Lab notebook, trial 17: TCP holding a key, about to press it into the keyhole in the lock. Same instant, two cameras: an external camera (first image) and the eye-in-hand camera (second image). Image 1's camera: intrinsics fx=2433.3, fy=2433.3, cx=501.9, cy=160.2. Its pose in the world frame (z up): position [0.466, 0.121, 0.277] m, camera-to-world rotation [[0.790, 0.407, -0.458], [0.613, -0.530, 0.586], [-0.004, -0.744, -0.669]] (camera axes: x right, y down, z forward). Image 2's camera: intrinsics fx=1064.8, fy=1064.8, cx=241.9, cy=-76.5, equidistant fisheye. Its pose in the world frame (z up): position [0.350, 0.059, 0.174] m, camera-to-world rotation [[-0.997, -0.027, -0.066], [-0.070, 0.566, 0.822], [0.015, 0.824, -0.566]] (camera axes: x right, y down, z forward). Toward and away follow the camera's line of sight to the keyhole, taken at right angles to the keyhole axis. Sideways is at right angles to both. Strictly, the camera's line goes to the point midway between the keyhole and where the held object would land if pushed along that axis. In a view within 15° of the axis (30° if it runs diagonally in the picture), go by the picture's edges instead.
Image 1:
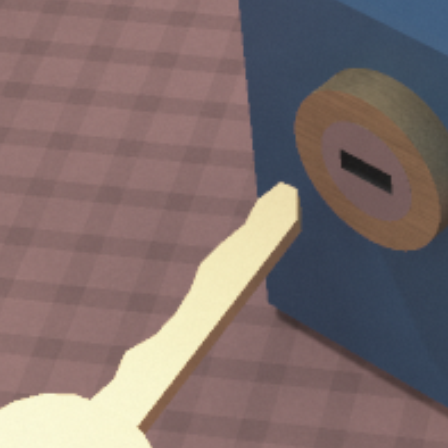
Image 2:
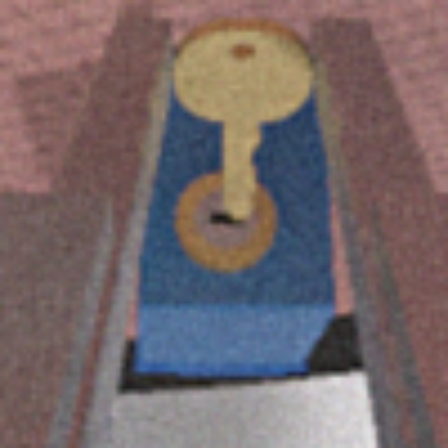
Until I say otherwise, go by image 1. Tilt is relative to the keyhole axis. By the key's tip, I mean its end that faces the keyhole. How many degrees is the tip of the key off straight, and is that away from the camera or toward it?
10°, toward the camera
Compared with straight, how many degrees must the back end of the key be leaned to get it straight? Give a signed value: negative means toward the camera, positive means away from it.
-10°
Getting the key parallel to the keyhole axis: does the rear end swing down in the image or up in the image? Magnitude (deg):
Up, 12 deg
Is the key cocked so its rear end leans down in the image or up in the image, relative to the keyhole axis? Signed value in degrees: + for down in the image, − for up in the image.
12
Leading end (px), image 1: [290, 191]
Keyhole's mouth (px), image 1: [366, 171]
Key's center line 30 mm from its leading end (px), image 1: [115, 417]
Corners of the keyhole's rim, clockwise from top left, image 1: [340, 148], [391, 175], [392, 195], [341, 167]
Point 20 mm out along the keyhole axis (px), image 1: [238, 277]
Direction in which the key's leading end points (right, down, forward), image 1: [0.54, -0.73, 0.41]
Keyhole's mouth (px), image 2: [226, 218]
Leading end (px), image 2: [242, 214]
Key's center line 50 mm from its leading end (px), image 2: [242, 34]
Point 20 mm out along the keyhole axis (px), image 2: [232, 183]
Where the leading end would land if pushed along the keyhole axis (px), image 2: [239, 229]
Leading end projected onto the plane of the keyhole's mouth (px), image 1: [346, 146]
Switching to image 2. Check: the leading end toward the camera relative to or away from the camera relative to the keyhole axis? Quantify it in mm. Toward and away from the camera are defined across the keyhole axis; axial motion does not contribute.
Toward, 2 mm
